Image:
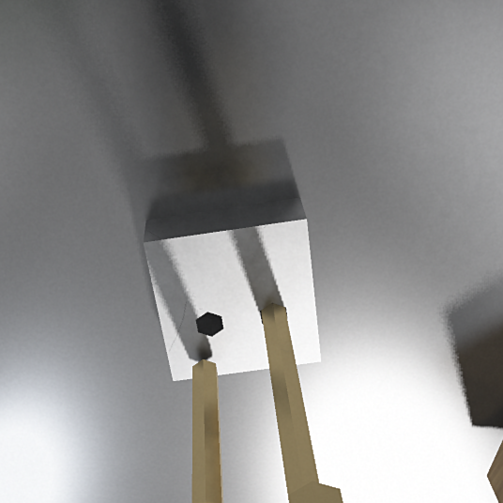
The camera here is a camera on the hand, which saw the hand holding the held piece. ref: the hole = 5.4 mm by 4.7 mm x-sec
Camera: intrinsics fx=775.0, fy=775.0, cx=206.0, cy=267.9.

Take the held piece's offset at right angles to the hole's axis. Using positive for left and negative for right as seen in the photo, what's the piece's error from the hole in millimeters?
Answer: +1.1 mm
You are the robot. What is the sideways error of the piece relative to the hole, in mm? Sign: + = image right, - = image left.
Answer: -1.1 mm
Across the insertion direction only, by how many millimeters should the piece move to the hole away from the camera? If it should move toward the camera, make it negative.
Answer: -8.4 mm
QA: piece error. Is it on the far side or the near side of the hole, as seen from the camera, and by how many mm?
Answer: Far side, 8.4 mm
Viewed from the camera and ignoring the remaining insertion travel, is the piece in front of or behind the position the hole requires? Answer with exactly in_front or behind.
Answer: behind
